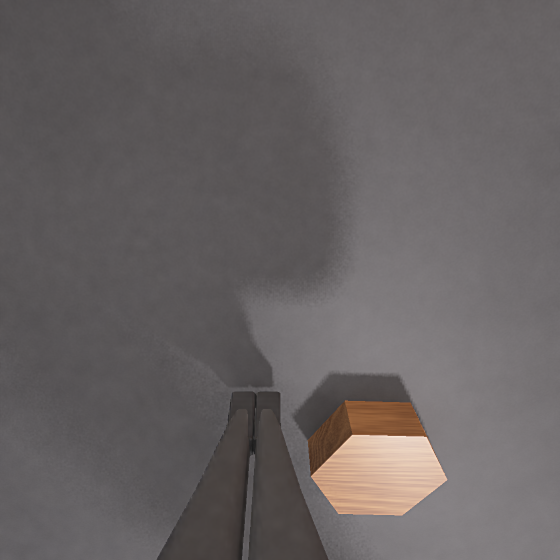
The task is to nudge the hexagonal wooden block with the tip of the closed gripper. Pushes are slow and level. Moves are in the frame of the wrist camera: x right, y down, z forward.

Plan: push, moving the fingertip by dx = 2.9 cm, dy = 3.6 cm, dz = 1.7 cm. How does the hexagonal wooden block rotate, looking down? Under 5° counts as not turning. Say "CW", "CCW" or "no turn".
CCW
